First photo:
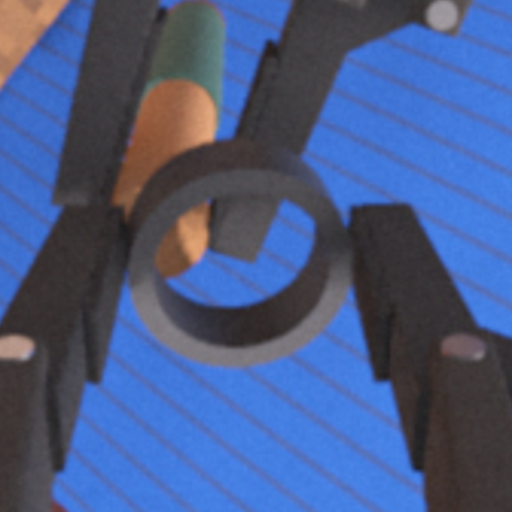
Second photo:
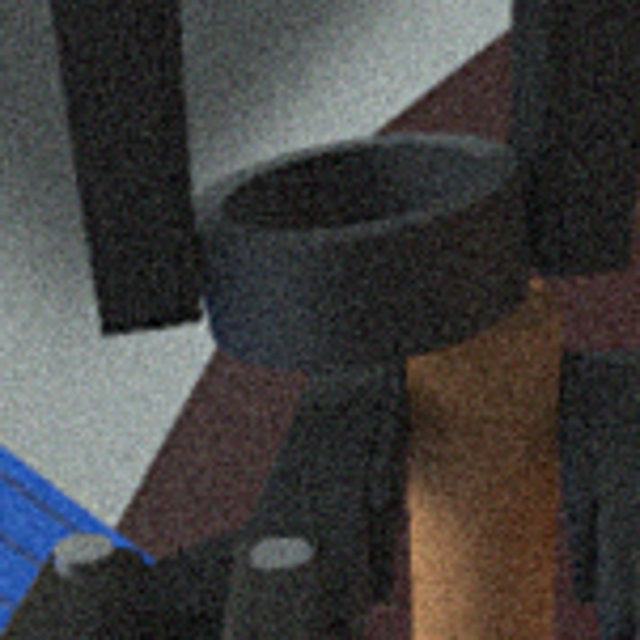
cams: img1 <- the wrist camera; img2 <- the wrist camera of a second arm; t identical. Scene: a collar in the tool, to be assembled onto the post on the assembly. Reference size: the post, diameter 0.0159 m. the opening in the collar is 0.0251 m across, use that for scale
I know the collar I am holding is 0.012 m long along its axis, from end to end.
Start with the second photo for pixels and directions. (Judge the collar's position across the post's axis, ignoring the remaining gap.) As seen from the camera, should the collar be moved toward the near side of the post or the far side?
far
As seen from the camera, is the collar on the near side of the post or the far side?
near
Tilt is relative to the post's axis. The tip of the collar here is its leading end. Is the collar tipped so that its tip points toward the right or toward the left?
Its tip points toward the right.
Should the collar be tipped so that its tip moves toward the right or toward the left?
Its tip should move toward the left.
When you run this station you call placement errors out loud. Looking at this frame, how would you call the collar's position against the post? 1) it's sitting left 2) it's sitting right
1
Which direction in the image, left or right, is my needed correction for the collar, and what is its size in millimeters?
Right, 11 mm
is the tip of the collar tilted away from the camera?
no
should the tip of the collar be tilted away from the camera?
yes
